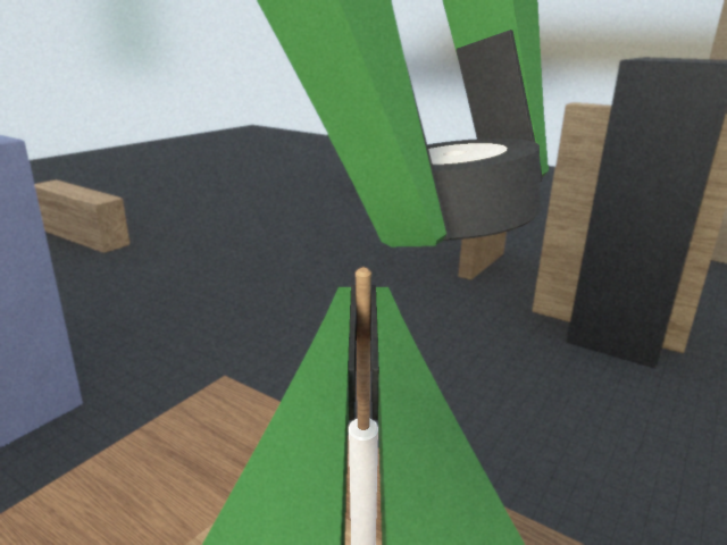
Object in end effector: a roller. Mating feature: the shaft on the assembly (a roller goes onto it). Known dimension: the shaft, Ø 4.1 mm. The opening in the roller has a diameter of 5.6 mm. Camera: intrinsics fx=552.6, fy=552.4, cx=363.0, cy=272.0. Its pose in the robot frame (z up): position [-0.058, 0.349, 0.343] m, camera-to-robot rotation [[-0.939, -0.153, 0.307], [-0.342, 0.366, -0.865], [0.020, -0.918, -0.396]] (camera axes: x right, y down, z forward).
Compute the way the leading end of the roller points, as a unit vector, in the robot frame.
[-0.15, -0.01, -0.99]
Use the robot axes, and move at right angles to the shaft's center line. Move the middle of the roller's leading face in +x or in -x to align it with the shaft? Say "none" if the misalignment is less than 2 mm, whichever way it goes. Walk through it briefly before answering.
Move right ≈ -23.4 mm, along [-0.97, -0.25, 0.00]
Move away from the camera ≈ -1.4 mm, along [0.25, -0.95, 0.18]
x: -23.4 × -0.97 + -1.4 × 0.25 = 22.3 mm
Answer: +x
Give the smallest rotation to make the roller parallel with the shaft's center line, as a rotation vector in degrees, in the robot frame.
[-9, -11, 2]
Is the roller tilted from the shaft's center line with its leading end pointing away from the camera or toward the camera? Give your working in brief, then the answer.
Leading end at (458, 215)
10 mm back along its center line: (456, 175)
If it were straight, that would be at (462, 178)
The difference has a component of 3.4 px away from the camera
At about 1.72 px/mm, that's 3.4 / 1.72 = 2.0 mm
Its tail end leans asin(2.0 / 10) = 12° that way, so its leading end points toward the camera
Answer: Toward
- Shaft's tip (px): (363, 269)
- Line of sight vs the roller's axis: 74°
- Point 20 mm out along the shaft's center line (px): (363, 201)
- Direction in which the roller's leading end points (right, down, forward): [0.13, 0.93, 0.36]
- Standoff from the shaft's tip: 16.5 mm
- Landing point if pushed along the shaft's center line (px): (452, 271)
